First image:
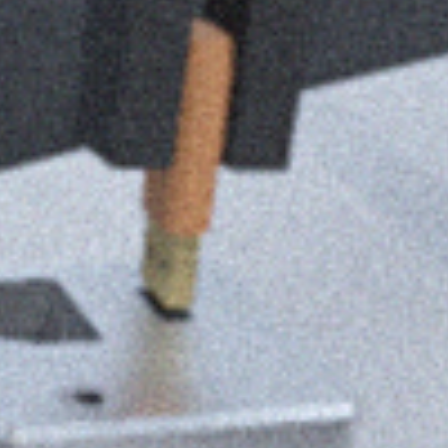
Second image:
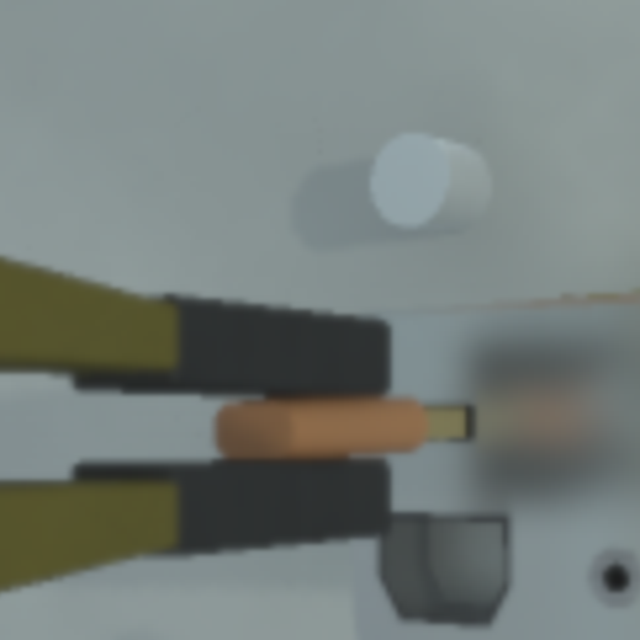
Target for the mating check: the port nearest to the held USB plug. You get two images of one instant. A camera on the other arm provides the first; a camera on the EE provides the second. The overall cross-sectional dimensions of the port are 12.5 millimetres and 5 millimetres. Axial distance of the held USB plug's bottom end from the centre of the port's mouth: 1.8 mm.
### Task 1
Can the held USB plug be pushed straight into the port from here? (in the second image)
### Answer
Yes. It's lined up and straight, so push it straight in.
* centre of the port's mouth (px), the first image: (164, 303)
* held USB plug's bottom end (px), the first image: (165, 293)
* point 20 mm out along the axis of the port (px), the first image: (179, 181)
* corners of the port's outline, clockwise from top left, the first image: (135, 288), (165, 287), (194, 319), (164, 321)
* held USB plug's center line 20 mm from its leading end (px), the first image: (180, 169)
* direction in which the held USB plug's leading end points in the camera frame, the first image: [-0.09, 0.90, 0.42]
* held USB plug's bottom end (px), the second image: (432, 422)
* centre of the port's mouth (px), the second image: (439, 422)
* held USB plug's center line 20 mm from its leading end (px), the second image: (353, 426)
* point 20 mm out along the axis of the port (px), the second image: (361, 426)
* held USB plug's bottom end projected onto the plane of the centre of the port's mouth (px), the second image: (438, 422)
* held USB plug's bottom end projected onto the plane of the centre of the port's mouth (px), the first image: (164, 303)
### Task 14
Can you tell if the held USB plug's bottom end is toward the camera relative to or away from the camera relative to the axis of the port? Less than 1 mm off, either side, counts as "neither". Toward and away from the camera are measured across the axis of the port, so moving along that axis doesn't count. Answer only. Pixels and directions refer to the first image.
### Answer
neither
